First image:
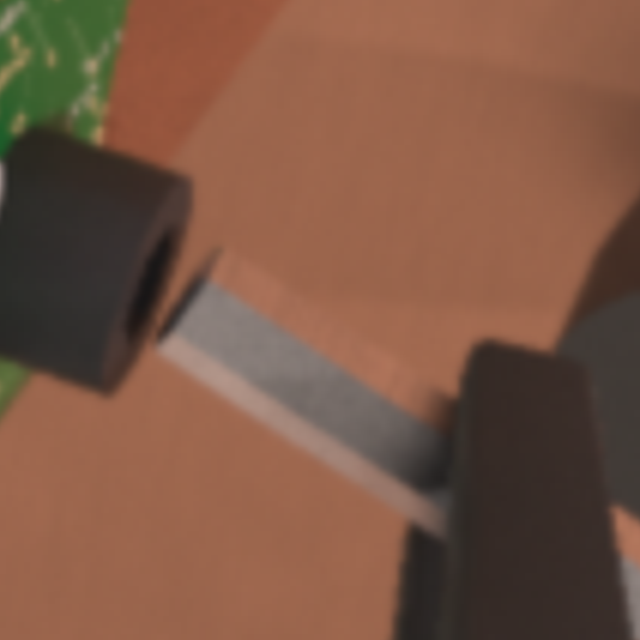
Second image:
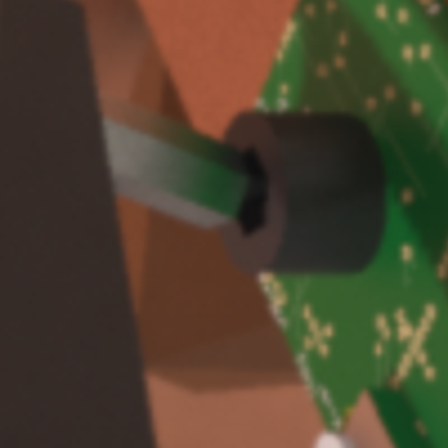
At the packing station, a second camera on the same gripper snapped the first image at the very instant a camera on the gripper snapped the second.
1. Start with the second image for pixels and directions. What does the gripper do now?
Swing the held bit's tail end 17 degrees toward the bottom of the picture and 12 degrees further from the camera, pivoting on its leading end. Then slide it straight in.
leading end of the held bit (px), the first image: [184, 293]
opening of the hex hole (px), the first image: [149, 285]
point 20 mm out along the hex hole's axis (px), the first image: [448, 390]
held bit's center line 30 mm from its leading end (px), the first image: [569, 549]
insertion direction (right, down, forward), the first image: [-0.95, -0.31, 0.08]
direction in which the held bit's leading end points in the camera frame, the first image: [-0.81, -0.57, -0.11]
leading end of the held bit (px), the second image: [226, 189]
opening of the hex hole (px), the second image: [249, 191]
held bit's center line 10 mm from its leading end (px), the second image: [141, 154]
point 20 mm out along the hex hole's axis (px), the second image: [47, 188]
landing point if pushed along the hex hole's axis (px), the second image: [247, 189]
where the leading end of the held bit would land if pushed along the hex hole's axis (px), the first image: [151, 282]

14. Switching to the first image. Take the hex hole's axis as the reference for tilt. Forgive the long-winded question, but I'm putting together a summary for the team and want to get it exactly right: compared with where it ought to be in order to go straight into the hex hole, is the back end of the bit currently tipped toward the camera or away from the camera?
Away

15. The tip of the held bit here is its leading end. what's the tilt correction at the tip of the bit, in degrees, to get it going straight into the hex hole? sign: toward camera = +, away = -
-15°

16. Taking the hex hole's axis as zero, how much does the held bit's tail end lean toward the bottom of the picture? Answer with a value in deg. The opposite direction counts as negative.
14

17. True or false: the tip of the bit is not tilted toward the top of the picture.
False
